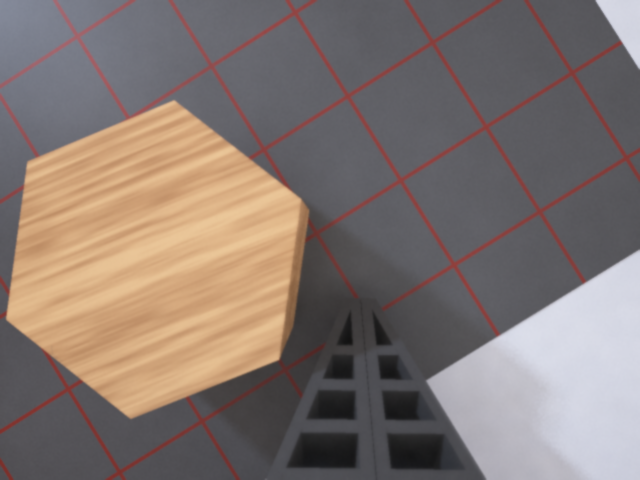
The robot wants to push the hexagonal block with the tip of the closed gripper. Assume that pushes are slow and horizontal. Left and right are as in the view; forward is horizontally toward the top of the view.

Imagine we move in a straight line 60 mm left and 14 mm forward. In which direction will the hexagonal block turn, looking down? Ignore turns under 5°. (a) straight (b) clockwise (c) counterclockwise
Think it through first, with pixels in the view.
The push goes from (359, 314) to (184, 273).
In the view, it goes mostly left.
The center of mass is at (180, 256). Projected to the push's height, it's at (194, 254).
The push's line passes below the center of mass.
Pushing left, below the center of mass, turns it clockwise.
Answer: b
